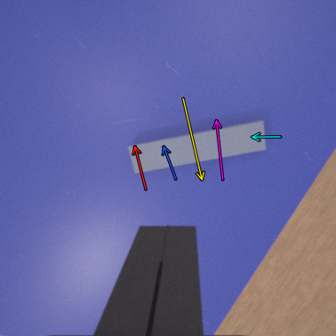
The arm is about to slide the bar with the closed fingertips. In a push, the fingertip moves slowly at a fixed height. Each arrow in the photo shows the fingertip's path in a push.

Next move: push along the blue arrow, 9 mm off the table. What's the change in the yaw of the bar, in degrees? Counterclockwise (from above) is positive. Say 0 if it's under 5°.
-20
